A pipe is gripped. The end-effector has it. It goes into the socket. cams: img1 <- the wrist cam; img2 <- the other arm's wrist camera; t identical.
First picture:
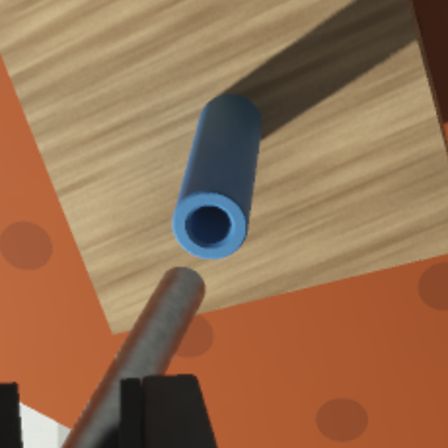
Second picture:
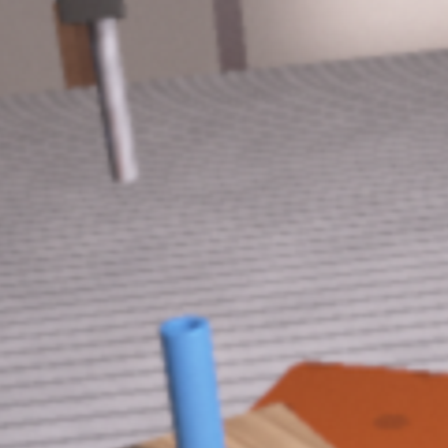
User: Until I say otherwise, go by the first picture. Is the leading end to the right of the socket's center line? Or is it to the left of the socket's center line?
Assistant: left

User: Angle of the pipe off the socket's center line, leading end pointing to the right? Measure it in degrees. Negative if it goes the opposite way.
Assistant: 8

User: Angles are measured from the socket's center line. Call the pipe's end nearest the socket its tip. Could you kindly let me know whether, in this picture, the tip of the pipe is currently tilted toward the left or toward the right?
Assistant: The tip is tilted toward the right.

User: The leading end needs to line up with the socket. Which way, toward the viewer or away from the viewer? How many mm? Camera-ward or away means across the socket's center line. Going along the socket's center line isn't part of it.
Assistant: 9 mm away

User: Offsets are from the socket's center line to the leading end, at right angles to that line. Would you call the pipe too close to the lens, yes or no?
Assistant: Yes
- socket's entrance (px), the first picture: (209, 226)
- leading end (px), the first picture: (183, 287)
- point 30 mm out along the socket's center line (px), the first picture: (192, 311)
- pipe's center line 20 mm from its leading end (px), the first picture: (143, 359)
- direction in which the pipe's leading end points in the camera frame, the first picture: [0.24, -0.42, 0.88]
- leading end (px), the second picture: (125, 176)
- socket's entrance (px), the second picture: (183, 324)
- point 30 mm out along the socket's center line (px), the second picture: (168, 211)
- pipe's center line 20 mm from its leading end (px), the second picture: (112, 97)
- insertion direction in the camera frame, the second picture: [0.10, 0.91, 0.40]
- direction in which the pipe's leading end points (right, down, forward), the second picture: [0.09, 0.84, 0.53]
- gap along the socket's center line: 40 mm
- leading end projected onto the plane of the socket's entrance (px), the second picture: (147, 330)
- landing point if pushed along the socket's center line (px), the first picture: (208, 176)
